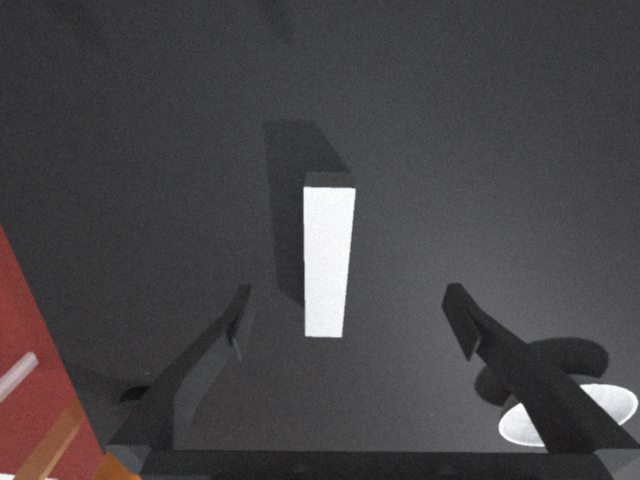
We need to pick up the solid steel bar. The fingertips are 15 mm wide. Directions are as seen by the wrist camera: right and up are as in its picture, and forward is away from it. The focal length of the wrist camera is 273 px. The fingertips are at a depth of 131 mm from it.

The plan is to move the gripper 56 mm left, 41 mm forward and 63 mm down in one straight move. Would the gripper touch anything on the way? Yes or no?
No
